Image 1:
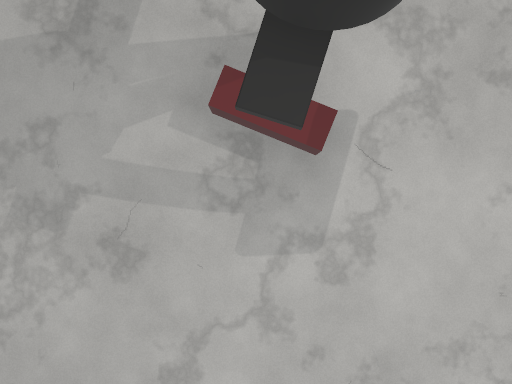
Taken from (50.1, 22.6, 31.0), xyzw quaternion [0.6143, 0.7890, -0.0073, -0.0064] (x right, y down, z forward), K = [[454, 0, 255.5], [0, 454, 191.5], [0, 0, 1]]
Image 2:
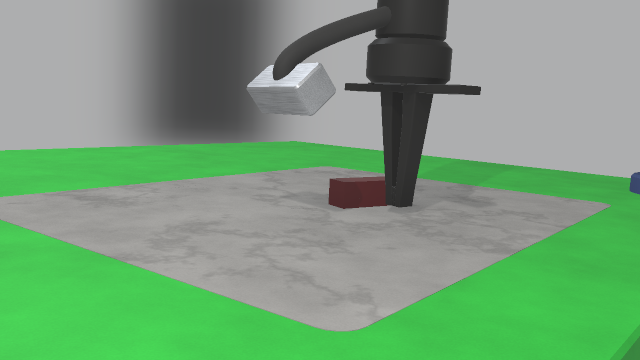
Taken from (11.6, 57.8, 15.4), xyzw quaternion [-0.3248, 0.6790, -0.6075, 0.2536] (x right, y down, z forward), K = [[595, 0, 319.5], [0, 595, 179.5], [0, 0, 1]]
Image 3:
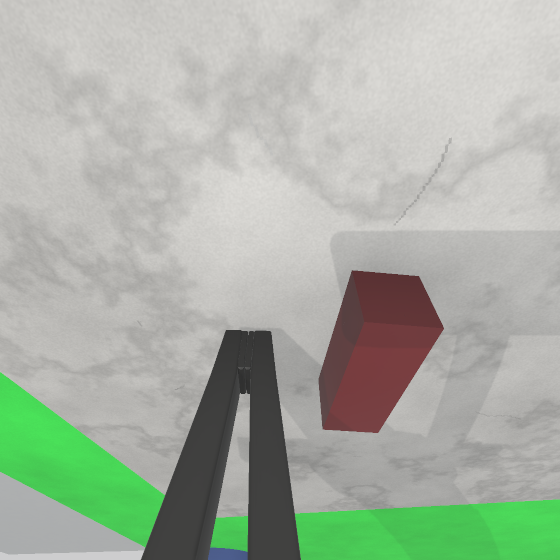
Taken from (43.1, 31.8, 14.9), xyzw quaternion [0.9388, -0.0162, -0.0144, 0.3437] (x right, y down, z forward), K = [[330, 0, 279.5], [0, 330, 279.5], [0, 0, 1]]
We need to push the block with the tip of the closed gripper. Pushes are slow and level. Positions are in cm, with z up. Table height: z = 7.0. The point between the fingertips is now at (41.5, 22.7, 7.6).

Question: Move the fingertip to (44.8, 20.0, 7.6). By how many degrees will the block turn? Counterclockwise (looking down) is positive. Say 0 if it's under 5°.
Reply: 26

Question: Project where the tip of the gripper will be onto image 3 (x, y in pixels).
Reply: (337, 386)

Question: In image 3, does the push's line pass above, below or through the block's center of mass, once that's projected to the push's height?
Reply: Below it

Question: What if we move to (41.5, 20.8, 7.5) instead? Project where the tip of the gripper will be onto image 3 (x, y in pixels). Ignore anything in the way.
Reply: (254, 372)
